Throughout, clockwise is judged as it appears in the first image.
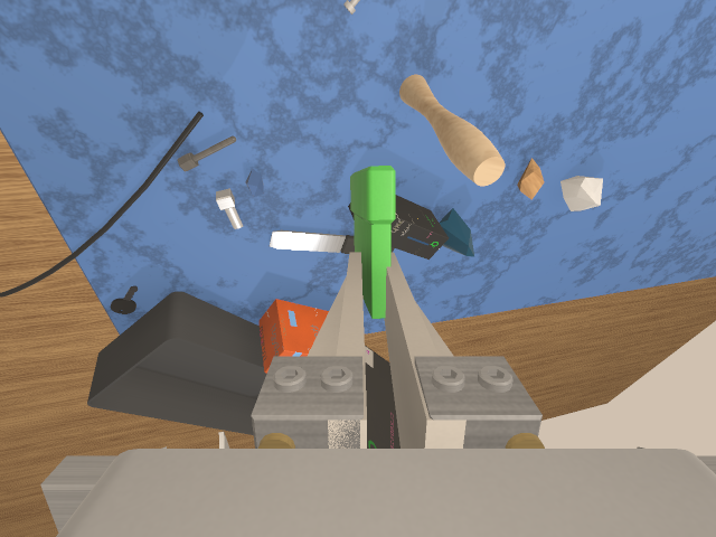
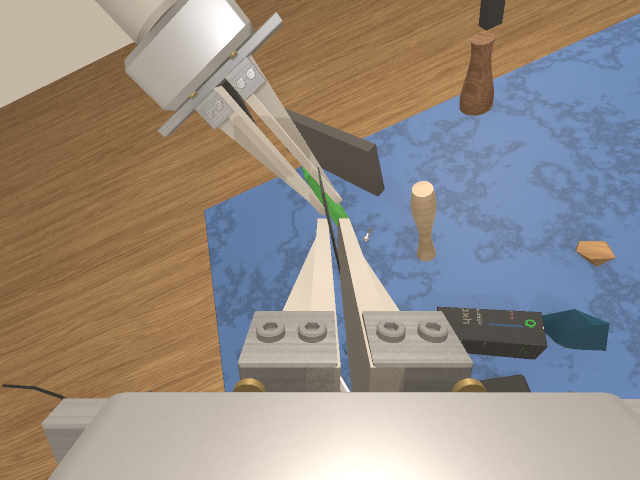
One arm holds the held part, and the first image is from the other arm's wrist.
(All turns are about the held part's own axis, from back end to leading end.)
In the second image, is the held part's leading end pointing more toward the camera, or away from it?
Away
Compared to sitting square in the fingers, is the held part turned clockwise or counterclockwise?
Clockwise
